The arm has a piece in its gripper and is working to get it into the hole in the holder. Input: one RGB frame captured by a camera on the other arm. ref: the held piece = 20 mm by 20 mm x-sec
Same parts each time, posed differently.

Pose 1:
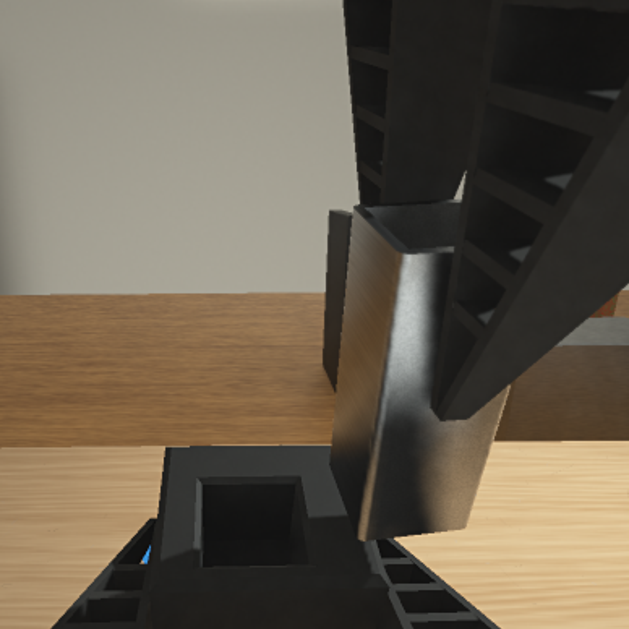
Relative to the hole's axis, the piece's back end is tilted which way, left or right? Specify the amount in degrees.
3 degrees left
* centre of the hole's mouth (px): (251, 518)
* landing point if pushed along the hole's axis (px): (383, 529)

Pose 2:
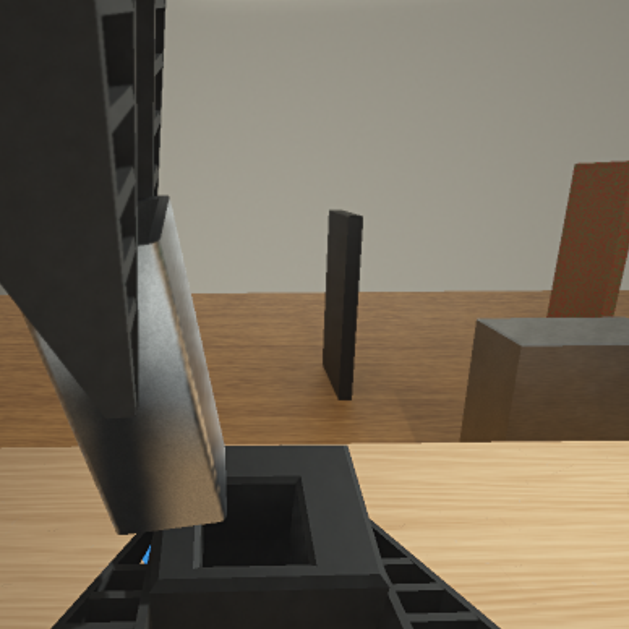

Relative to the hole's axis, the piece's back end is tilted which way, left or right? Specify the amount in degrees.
10 degrees left
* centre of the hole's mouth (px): (251, 518)
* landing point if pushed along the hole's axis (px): (175, 517)

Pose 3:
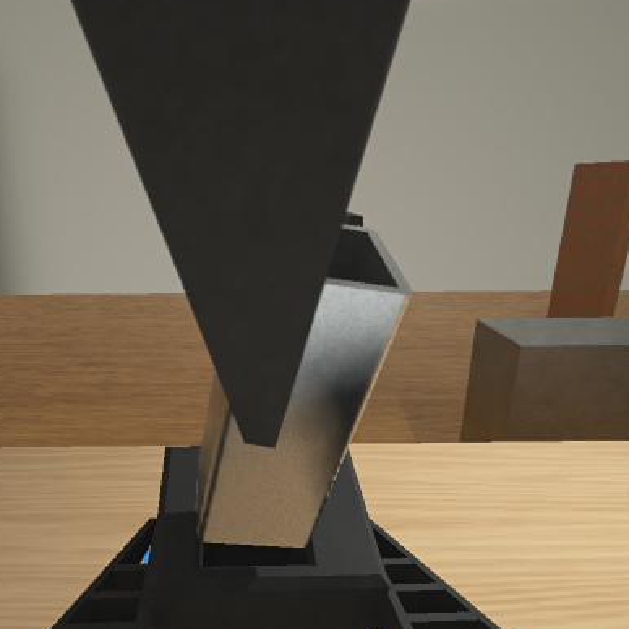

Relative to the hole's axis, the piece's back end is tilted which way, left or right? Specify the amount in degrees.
9 degrees right

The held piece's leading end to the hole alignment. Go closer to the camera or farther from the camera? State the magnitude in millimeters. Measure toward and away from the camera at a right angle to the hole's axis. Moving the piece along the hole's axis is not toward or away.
2.5 mm farther
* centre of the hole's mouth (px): (251, 518)
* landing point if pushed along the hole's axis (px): (249, 527)

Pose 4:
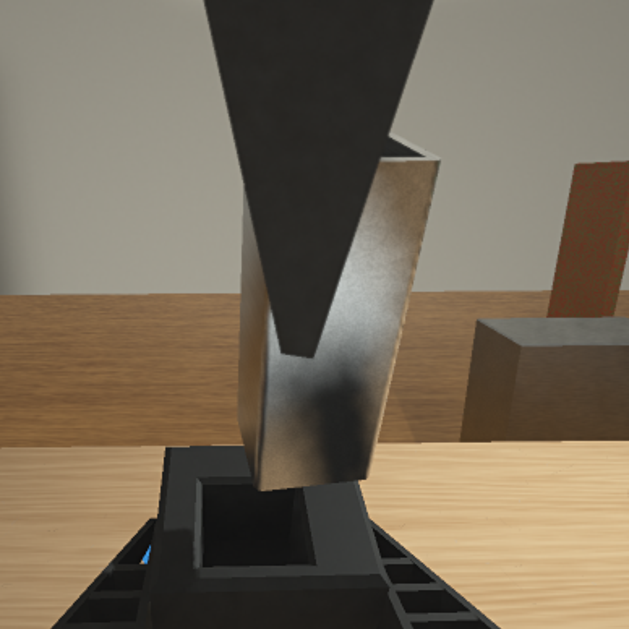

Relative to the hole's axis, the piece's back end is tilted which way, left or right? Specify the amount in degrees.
0 degrees

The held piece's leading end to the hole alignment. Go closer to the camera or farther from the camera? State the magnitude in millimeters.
1.0 mm closer
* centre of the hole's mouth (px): (251, 518)
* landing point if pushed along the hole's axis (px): (290, 518)

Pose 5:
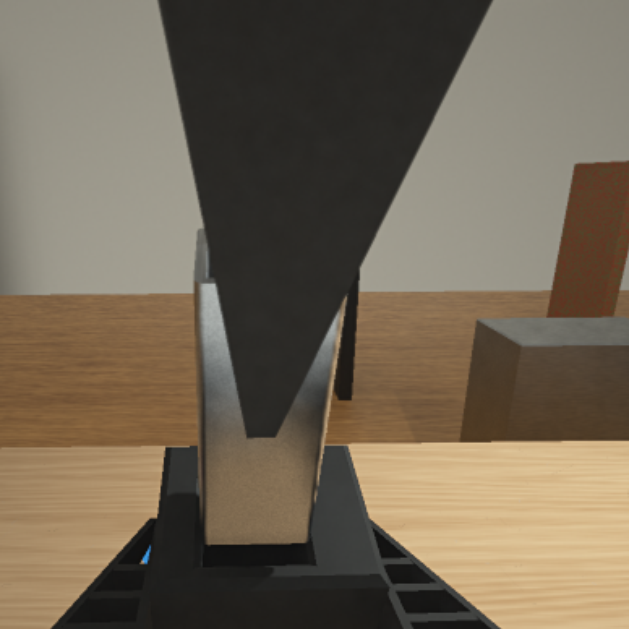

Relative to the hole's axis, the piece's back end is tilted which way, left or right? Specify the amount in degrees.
0 degrees

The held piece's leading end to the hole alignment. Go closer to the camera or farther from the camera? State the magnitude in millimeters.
0.0 mm
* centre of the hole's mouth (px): (251, 518)
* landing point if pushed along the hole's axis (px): (251, 518)

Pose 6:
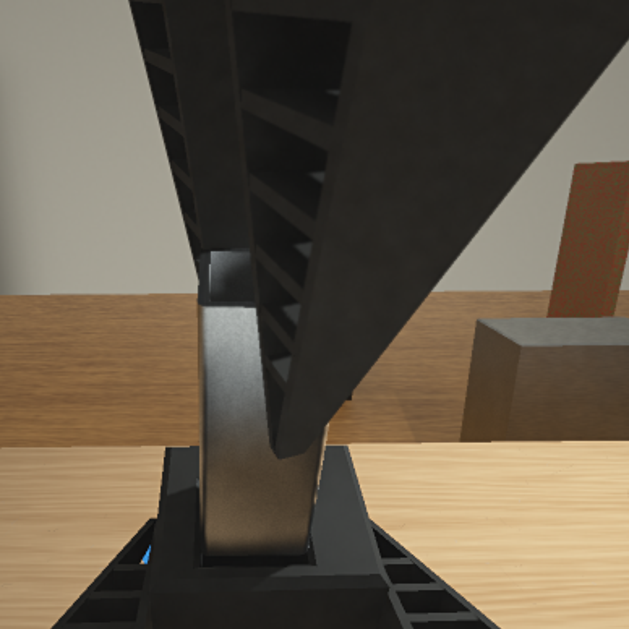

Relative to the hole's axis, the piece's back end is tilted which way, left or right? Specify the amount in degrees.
1 degree right

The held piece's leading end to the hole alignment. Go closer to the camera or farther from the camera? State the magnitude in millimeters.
0.0 mm
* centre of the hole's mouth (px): (251, 518)
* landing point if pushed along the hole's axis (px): (251, 517)
